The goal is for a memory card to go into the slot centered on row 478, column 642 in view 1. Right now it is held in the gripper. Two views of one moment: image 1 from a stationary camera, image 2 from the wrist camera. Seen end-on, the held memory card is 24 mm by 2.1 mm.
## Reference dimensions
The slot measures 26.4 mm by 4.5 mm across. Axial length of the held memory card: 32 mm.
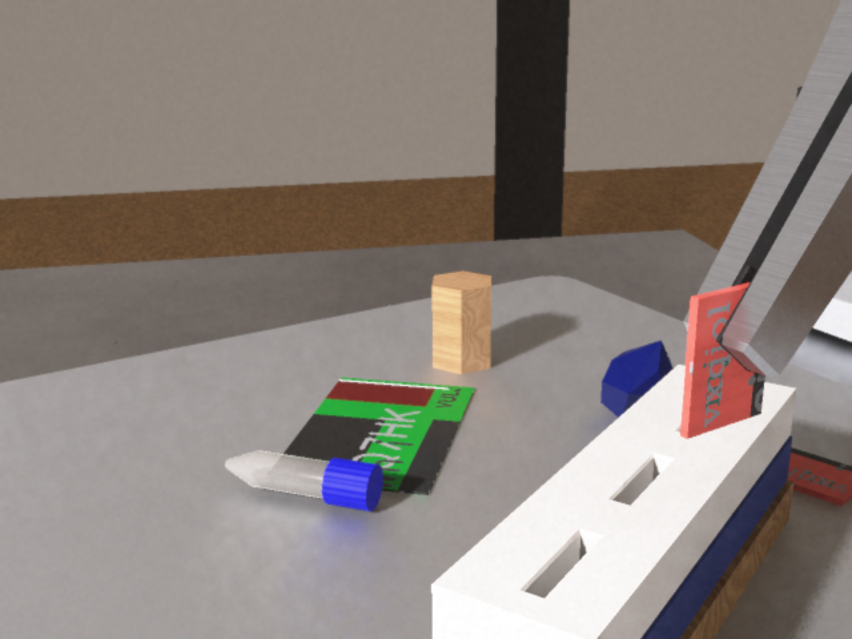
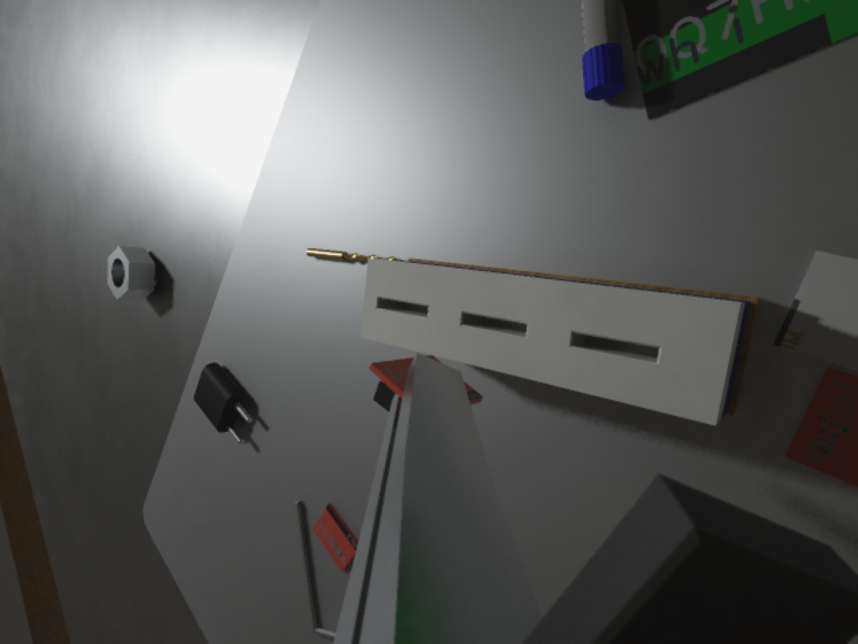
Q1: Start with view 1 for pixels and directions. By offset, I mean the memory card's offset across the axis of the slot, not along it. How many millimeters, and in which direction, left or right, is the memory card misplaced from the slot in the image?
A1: 16.6 mm, right
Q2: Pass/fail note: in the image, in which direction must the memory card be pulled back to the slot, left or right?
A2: Left
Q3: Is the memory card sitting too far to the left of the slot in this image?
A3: No
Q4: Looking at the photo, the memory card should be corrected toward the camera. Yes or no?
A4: No
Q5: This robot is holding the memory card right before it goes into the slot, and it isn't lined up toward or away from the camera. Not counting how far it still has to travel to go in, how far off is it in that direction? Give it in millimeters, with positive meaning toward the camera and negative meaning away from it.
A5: +6.6 mm
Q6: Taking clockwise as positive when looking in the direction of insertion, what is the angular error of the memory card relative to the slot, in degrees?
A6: 23.5°
